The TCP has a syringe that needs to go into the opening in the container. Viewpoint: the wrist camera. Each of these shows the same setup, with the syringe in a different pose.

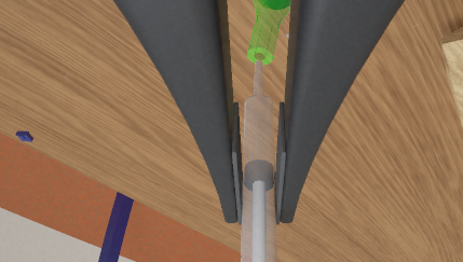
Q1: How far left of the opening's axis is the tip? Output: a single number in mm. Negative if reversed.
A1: -0.3
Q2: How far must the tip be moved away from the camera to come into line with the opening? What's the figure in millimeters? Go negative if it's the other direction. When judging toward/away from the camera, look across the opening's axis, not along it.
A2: 3.5

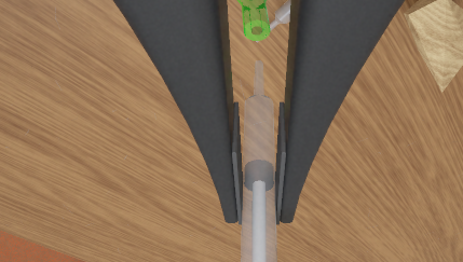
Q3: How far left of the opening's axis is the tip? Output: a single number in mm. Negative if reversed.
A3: 0.8
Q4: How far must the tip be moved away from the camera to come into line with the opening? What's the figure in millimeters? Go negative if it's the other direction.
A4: -5.9

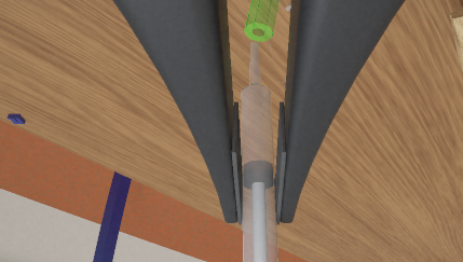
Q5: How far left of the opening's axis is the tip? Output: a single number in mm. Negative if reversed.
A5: 0.5
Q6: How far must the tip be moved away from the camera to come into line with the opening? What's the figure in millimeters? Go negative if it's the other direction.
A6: -1.3

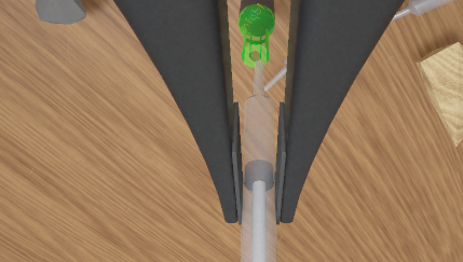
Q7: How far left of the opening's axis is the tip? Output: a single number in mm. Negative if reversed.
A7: -1.4
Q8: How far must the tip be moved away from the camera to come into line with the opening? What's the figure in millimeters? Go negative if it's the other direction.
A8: -2.9

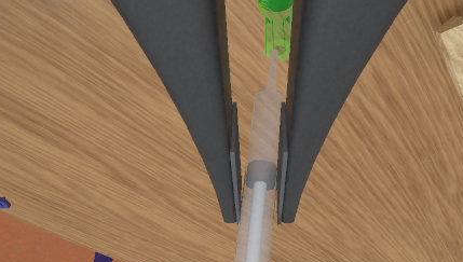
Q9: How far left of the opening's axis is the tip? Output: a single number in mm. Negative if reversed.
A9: 1.7
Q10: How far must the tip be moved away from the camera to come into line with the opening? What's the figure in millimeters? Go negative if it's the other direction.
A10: 0.4

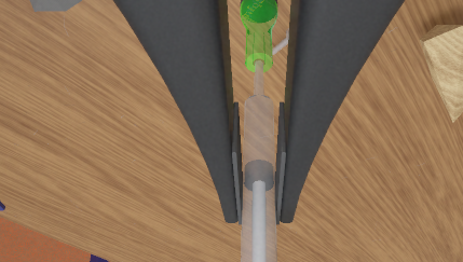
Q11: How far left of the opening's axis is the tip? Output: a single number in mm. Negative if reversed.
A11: 0.0
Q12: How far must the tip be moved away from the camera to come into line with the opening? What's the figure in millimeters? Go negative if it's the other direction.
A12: 0.0

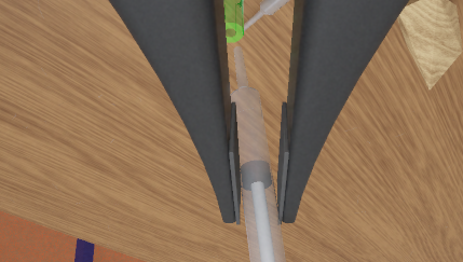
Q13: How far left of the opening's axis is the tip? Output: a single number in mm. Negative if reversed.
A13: -2.7
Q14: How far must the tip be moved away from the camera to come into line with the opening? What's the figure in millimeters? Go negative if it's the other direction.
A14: 1.3

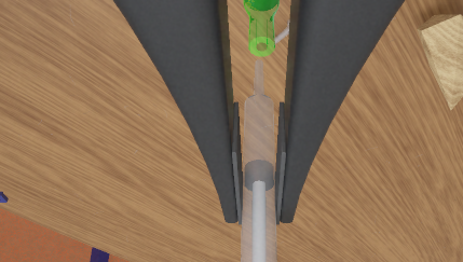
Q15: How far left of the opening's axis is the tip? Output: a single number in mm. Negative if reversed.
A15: 1.1
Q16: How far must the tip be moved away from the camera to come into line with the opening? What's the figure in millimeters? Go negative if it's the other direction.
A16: -0.1
